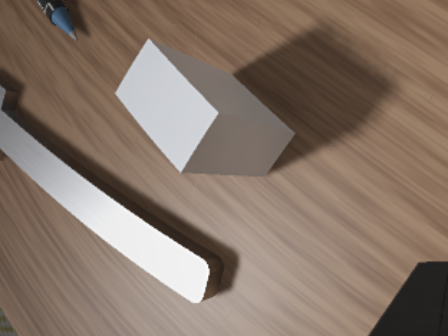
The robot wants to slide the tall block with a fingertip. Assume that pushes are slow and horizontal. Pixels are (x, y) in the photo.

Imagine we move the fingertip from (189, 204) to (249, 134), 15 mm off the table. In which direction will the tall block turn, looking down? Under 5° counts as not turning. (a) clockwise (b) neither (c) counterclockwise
c
